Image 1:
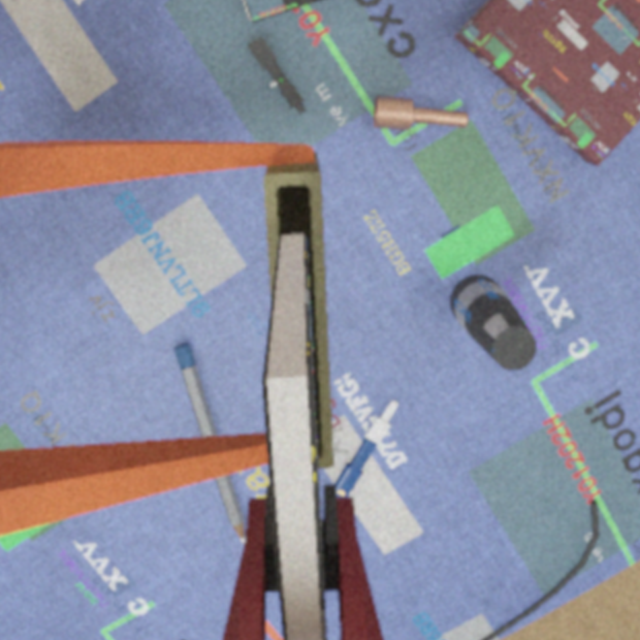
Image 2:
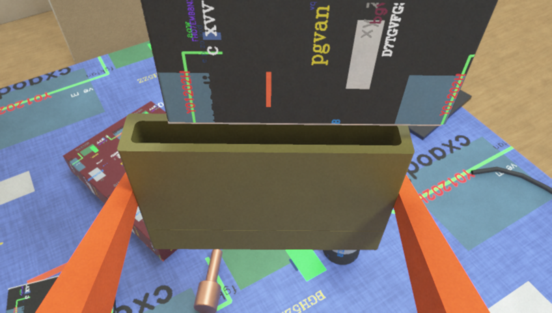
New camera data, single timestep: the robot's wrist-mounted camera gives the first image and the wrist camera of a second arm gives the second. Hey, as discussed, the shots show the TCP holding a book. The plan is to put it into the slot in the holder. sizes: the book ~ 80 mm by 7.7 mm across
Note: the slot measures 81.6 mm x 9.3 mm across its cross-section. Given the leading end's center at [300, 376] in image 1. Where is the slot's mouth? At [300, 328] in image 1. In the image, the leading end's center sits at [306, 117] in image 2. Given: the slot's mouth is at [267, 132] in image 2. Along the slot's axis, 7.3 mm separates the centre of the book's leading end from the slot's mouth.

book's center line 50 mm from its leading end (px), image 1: [300, 453]
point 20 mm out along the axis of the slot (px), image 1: [300, 351]
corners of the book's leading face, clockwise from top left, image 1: [281, 237], [303, 236], [317, 501], [298, 502]
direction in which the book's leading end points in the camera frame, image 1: [-0.04, -0.38, 0.92]
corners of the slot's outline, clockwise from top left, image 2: [135, 120], [397, 123], [402, 145], [129, 142]
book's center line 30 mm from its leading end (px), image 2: [315, 29]
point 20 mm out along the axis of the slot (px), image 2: [267, 82]
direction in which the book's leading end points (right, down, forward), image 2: [-0.02, 0.65, 0.76]
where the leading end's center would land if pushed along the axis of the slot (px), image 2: [305, 134]
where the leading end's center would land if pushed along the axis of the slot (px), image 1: [300, 367]

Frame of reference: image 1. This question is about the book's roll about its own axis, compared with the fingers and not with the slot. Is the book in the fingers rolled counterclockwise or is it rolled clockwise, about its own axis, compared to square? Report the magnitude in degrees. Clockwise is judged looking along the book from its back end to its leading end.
counterclockwise, 3°

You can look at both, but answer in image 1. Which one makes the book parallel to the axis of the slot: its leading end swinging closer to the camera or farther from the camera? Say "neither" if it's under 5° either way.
neither

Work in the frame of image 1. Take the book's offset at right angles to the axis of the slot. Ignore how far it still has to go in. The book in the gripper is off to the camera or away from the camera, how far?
Away from the camera, 11.6 mm.

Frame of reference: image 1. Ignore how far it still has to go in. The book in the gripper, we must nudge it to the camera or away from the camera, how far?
To the camera, 11.6 mm.
